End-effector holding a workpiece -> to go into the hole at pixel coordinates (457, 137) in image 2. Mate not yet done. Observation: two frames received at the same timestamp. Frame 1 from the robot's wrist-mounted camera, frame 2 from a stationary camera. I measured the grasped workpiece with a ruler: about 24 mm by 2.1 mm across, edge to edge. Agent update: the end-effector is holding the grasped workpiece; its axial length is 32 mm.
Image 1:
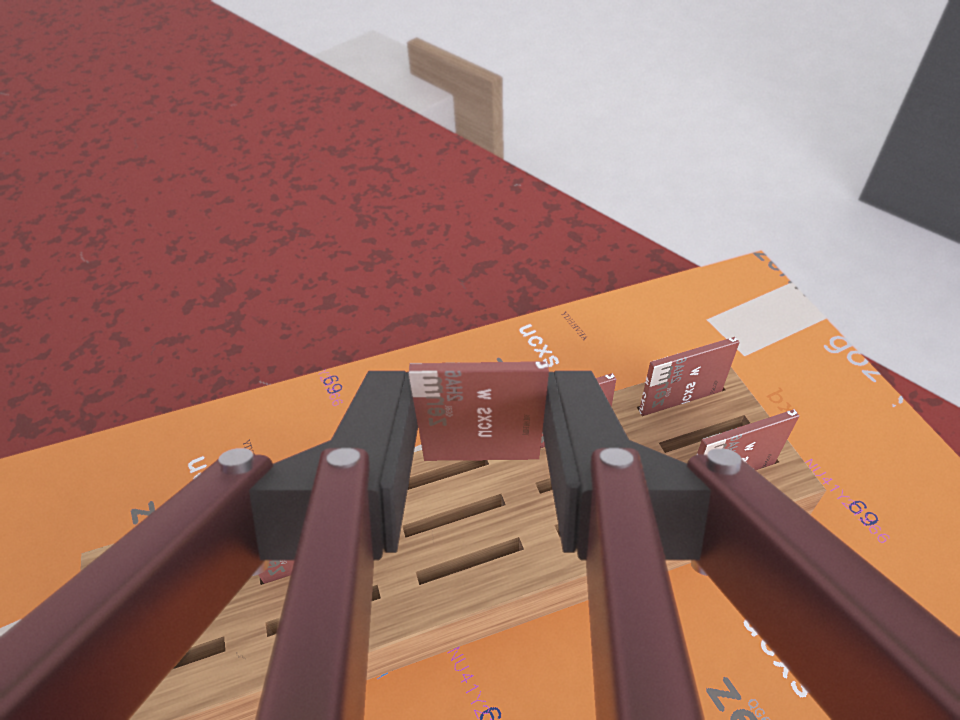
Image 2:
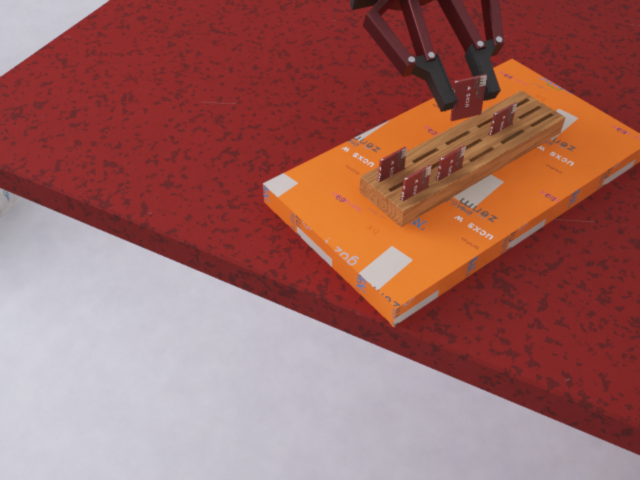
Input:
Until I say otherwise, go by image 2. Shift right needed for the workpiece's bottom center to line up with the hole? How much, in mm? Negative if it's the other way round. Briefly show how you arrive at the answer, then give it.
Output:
Bottom at (465, 117), hole at (457, 137)
Gap along the axis ≈ 27.6 mm
Pushed straight in, it lands at (459, 147)
Its miss has a component of 3.6 px right
Scale that way ≈ 1.34 px/mm
Offset = 3.6 / 1.34 = 2.7 mm
Answer: -2.7
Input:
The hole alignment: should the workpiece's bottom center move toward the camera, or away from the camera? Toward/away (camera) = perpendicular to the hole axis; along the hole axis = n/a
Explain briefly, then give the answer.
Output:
Image 2: bottom at (465, 117), hole at (457, 137)
Image 1: bottom at (481, 456), hole at (470, 560)
Let g be the gap along the axis, d the offset away from image 2's camera, and s the offset to the right in image 2
s ≈ 2.7 mm
In image 2 it looks 15.2 mm out along the axis: 0.79 g + 0.61 d = 15.2
In image 1 it looks 20.5 mm out along the axis: 0.42 g - 0.69 d + 0.59 s = 20.5
Solving: g = 27.5 mm, d = -10.7 mm
Answer: Away
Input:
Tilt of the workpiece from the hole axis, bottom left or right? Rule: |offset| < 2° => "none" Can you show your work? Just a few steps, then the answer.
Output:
Bottom at (465, 117)
30 mm back along its center line: (470, 80)
If it were straight, that would be at (472, 82)
The difference has a component of 2.7 px left
At about 1.47 px/mm, that's 2.7 / 1.47 = 1.8 mm
Its upper end leans asin(1.8 / 30) = 3° that way, so its bottom points right
Answer: Right
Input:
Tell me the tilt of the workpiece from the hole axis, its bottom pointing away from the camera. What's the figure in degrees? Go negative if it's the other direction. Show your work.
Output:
If it were straight, the workpiece would be seen about 54° from end-on
It's seen about 57° from end-on
Its upper end leans 57 - 54 = 3° away from the camera, so its bottom points toward the camera
Answer: -3
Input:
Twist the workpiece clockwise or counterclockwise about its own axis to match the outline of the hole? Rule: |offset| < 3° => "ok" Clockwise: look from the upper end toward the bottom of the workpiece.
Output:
Counterclockwise
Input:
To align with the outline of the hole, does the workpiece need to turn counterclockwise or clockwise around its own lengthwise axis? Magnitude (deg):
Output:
19° counterclockwise
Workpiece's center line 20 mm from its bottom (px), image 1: (479, 404)
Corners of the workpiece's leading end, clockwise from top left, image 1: (424, 452), (538, 451), (539, 460), (424, 461)
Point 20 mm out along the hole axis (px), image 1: (465, 518)
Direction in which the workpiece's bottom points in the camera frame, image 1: [0.02, 0.59, 0.80]
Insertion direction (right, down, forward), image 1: [0.04, 0.65, 0.76]
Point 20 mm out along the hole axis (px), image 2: (462, 116)
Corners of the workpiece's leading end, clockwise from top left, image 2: (450, 120), (479, 113), (481, 114), (451, 121)
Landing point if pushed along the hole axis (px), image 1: (486, 519)
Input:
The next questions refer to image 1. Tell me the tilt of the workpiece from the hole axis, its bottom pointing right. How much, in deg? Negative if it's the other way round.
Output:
-1
